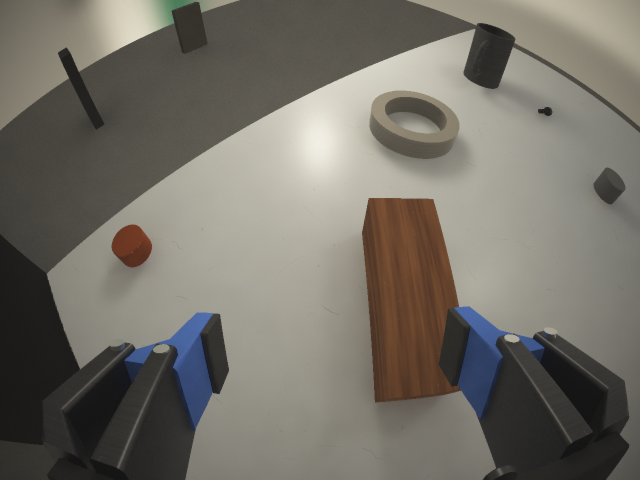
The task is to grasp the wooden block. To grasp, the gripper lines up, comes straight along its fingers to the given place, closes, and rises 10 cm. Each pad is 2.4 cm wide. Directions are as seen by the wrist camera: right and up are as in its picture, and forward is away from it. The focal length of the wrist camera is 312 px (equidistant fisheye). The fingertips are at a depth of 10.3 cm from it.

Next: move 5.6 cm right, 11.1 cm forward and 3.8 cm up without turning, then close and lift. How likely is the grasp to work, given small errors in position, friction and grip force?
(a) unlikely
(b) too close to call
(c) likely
c

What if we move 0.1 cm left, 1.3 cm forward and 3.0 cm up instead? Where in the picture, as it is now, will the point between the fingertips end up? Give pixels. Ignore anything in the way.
(331, 256)

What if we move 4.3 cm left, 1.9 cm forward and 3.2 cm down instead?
(234, 395)

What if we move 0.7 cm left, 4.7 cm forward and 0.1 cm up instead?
(316, 311)

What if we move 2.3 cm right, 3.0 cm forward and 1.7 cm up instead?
(385, 284)
